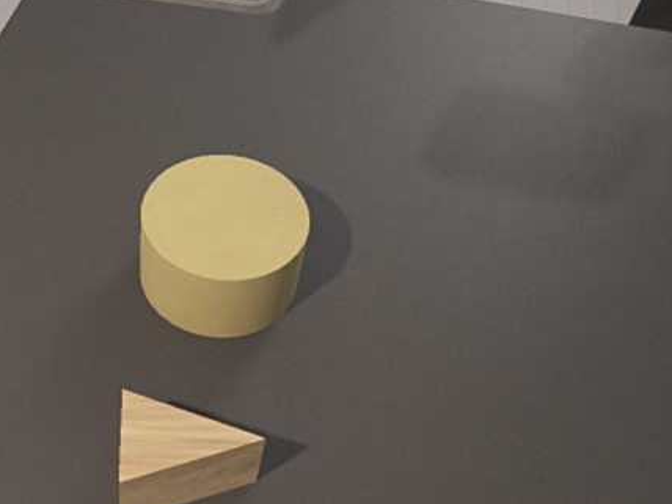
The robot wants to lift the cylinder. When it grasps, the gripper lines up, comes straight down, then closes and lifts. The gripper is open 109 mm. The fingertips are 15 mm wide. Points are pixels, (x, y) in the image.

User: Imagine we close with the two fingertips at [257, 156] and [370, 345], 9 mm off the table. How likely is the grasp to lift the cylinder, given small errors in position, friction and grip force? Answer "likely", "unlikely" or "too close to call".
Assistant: unlikely
